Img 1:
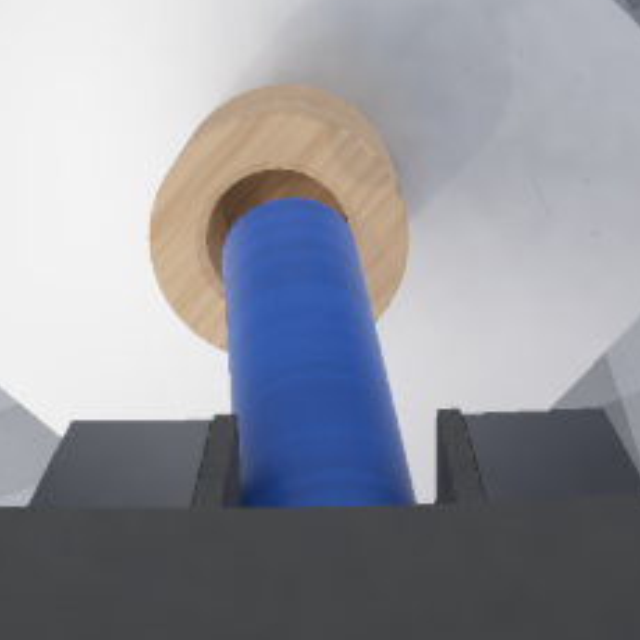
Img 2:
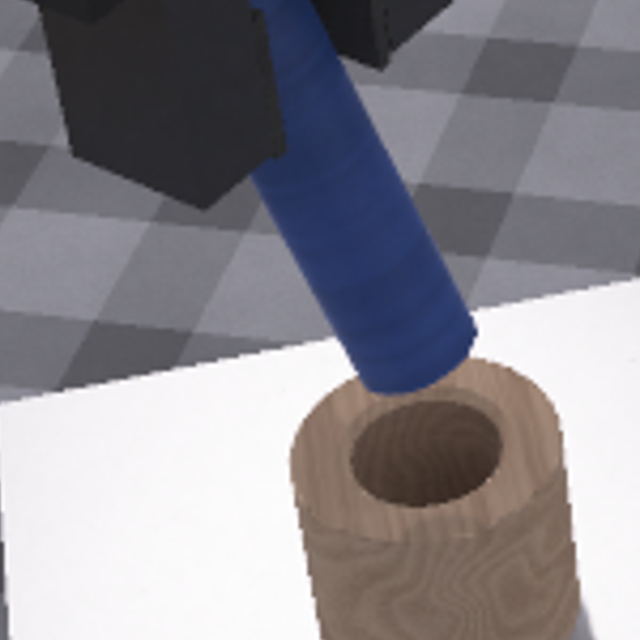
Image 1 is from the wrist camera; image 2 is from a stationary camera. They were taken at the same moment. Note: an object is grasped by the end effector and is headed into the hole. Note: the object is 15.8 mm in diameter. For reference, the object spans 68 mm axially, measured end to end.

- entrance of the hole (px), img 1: [277, 242]
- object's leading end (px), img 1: [289, 256]
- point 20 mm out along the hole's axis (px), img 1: [271, 286]
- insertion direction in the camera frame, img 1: [0.08, -0.24, 0.97]
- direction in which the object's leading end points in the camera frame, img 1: [-0.04, -0.51, 0.86]
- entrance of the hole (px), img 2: [425, 445]
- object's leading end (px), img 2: [418, 352]
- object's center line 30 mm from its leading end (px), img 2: [318, 163]
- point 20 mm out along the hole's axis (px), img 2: [408, 328]
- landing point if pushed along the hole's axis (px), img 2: [435, 465]
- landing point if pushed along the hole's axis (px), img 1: [294, 217]
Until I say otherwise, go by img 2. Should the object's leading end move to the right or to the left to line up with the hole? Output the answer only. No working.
left
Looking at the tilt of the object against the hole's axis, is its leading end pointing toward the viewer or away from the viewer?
toward
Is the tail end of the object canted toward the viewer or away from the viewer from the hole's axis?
away
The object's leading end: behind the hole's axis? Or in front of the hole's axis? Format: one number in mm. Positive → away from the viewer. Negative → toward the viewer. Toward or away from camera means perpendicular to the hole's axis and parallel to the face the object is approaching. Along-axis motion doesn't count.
-3.9
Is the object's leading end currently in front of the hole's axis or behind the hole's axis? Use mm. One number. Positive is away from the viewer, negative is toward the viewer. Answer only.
-3.9
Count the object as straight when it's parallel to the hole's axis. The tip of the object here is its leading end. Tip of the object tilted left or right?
Right
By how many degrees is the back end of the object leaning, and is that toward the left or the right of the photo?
16°, toward the left.
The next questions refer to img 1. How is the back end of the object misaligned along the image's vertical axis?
Tilted down
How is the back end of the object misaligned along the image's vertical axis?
Tilted down
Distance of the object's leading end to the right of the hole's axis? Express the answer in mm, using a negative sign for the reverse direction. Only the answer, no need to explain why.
2.1
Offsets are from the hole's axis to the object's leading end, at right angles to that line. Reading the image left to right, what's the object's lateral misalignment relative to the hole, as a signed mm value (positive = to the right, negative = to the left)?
+2.1 mm
